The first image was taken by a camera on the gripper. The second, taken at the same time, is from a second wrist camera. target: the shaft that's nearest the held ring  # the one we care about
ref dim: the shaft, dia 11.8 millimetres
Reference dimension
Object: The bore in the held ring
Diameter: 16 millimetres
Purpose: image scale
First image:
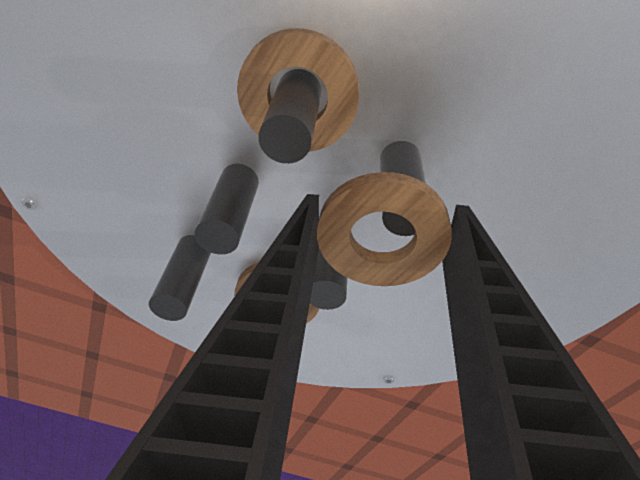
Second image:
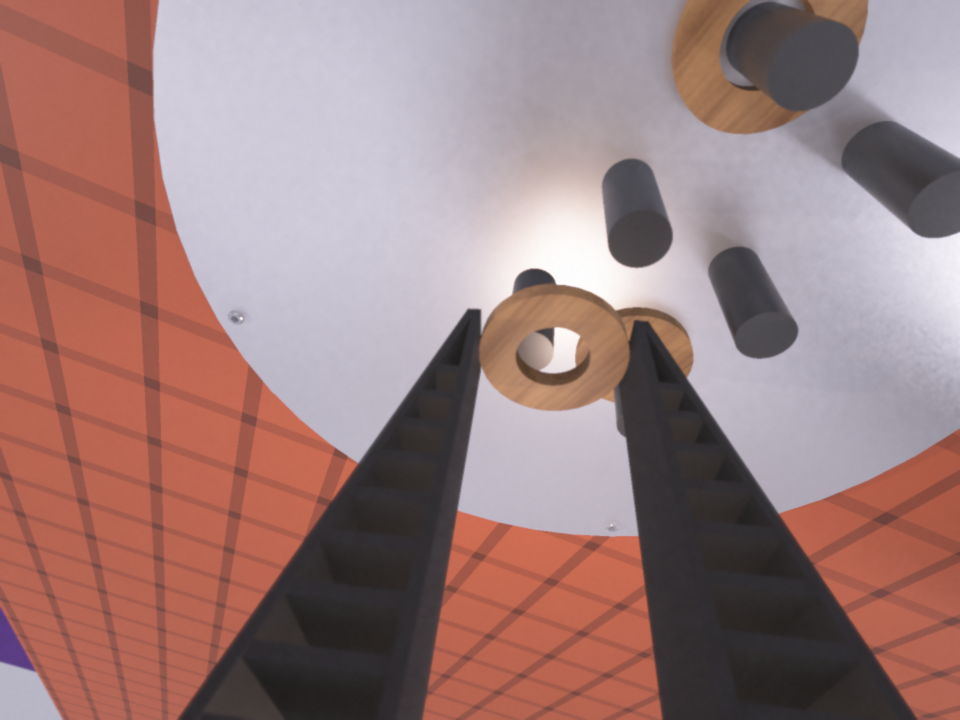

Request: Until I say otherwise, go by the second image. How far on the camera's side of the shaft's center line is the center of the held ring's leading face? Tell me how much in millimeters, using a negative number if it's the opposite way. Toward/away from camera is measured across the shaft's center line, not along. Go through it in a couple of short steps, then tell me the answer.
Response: The second image: leading end at (552, 345), shaft at (527, 352)
The first image: leading end at (383, 227), shaft at (406, 217)
Let g be the gap along the axis, d the offset away from the second image's camera, and s the offset to the right in the second image
s ≈ 5.5 mm
In the second image it looks -2.1 mm out along the axis: 0.62 g + 0.79 d - 0.03 s = -2.1
In the first image it looks 1.8 mm out along the axis: 0.6 g - 0.79 d - 0.16 s = 1.8
Solving: g = 0.6 mm, d = -2.9 mm
Answer: 2.9

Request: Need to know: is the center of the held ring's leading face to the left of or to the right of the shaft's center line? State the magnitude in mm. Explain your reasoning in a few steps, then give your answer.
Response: Leading end at (552, 345), shaft at (527, 352)
Gap along the axis ≈ 0.6 mm
Pushed straight on, it lands at (552, 343)
Its miss has a component of 24.5 px to the right
Scale that way ≈ 4.49 px/mm
Offset = 24.5 / 4.49 = 5.5 mm
Answer: right, 5.5 mm

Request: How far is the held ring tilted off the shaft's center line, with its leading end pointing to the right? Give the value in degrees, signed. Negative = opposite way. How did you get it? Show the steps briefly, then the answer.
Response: Leading end at (552, 345)
10 mm back along its center line: (552, 374)
If it were straight, that would be at (551, 374)
The difference has a component of 1.5 px to the right
At about 4.9 px/mm, that's 1.5 / 4.9 = 0.3 mm
Its tail end leans asin(0.3 / 10) = 2° that way, so its leading end points to the left
Answer: -2
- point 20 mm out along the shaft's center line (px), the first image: (412, 273)
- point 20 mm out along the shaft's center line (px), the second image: (520, 414)
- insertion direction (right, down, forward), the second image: [0.14, -0.63, 0.77]
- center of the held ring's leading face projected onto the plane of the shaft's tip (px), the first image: (382, 225)

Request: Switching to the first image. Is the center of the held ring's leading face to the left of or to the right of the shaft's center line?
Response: left

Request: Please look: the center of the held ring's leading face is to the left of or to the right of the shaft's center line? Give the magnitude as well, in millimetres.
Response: left, 5.9 mm
